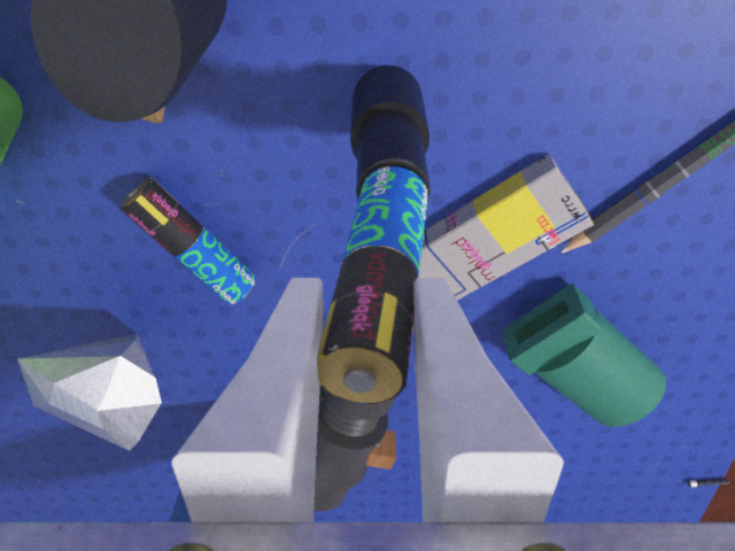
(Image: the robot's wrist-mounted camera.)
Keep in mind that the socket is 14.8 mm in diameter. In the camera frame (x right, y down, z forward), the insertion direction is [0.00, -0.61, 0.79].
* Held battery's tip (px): (394, 194)
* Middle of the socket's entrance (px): (393, 193)
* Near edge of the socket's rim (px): (391, 164)
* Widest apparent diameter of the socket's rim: 64 px
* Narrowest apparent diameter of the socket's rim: 55 px
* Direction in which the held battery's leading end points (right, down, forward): [0.14, -0.65, 0.75]
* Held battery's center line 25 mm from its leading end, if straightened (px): (399, 265)
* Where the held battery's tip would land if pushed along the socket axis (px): (393, 175)
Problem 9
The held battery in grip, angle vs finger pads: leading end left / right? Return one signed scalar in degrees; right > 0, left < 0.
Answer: +7.8
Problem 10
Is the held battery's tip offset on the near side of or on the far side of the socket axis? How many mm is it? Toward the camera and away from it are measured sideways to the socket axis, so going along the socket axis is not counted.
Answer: Near side, 4.5 mm
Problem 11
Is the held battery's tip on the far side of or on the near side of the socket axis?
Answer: Near side
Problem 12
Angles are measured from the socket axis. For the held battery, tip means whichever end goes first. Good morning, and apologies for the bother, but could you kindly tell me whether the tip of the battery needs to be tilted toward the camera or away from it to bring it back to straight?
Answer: Away
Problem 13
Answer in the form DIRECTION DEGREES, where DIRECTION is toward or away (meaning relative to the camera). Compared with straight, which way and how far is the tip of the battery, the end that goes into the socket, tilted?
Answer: toward 2.5
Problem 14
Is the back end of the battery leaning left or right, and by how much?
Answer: Left, 8.1°
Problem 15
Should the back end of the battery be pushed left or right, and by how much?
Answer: Right, 8.1°
